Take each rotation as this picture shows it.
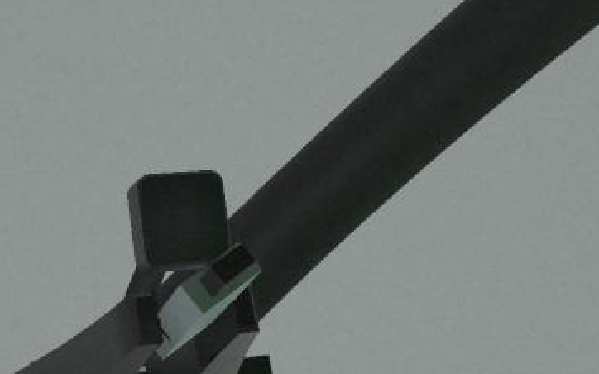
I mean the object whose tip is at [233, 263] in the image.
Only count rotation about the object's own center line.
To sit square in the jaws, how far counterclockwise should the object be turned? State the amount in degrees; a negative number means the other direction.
-29

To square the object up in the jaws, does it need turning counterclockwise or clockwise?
clockwise
